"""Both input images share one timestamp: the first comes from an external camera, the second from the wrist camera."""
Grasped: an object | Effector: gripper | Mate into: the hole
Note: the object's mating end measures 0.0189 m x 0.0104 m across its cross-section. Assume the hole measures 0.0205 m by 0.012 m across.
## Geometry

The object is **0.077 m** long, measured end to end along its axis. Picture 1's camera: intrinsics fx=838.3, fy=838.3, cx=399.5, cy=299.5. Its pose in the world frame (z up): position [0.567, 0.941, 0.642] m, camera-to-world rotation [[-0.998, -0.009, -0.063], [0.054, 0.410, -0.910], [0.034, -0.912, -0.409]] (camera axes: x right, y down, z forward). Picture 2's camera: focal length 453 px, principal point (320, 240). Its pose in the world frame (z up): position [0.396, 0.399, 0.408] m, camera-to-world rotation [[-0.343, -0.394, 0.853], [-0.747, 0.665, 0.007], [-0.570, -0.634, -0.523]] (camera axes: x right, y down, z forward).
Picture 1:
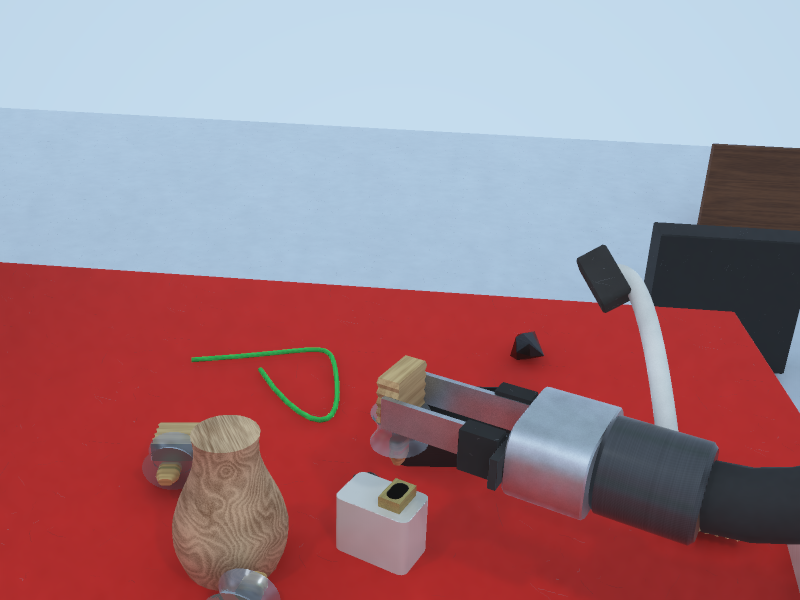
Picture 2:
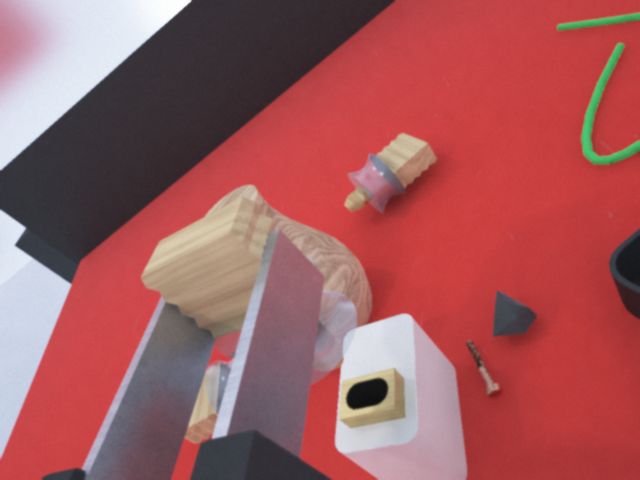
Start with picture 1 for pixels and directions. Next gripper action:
It's lined up and straight, so slide it straight in.
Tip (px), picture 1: (398, 461)
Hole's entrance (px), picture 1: (397, 490)
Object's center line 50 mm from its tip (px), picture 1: (401, 402)
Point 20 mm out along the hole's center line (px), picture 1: (398, 468)
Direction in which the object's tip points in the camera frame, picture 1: [-0.03, 0.91, 0.41]
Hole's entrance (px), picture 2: (366, 393)
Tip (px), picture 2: (331, 362)
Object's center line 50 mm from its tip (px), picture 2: (249, 289)
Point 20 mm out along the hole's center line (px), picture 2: (340, 370)
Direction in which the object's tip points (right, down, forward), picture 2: [0.57, 0.63, 0.52]
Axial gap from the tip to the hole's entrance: 26.5 mm
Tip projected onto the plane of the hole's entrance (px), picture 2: (366, 393)
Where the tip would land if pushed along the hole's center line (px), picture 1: (397, 490)
